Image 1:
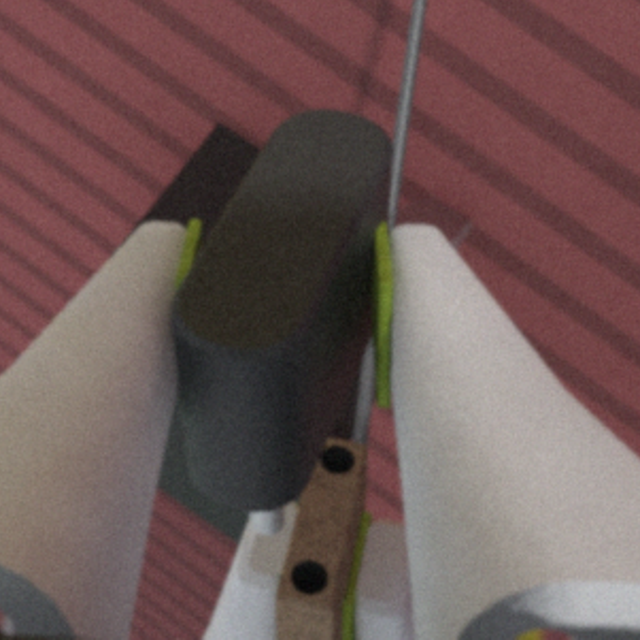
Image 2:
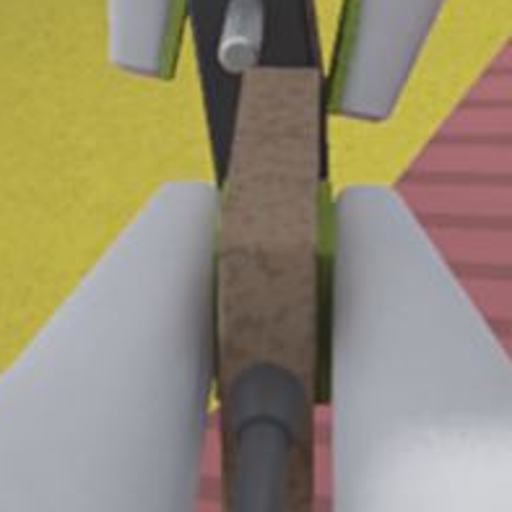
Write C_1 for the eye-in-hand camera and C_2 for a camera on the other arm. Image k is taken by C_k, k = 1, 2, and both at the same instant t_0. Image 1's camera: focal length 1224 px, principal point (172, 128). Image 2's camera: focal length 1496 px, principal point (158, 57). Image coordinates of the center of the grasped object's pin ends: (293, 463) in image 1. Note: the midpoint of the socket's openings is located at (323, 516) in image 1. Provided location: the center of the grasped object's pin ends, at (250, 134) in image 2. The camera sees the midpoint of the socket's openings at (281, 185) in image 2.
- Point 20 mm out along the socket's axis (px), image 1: (324, 425)
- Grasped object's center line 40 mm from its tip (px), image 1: (289, 246)
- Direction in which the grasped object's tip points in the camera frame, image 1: [0.08, 0.78, 0.63]
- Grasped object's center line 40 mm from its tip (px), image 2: (264, 27)
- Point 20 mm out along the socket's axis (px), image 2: (286, 117)
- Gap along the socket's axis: 11.9 mm
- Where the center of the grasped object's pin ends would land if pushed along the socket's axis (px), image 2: (245, 176)
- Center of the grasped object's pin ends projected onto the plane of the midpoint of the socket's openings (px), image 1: (294, 515)
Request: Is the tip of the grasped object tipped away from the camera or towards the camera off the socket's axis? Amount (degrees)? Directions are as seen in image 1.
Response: 0°
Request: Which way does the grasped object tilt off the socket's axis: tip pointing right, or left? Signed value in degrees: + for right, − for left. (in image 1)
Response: 0
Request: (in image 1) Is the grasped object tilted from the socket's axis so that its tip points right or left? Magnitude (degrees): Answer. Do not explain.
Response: 0°
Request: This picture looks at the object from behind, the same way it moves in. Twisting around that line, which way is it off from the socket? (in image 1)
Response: Clockwise.
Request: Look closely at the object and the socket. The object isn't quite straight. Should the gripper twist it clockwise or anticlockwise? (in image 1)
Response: anticlockwise
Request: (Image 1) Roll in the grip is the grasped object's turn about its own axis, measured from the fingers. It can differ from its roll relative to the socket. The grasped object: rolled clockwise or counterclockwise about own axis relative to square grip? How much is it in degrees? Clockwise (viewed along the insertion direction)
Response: Clockwise, 19°
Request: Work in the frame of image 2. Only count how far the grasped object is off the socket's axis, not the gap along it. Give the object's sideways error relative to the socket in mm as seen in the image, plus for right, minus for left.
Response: -3.9 mm
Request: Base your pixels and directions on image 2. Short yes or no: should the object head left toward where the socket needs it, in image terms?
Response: No
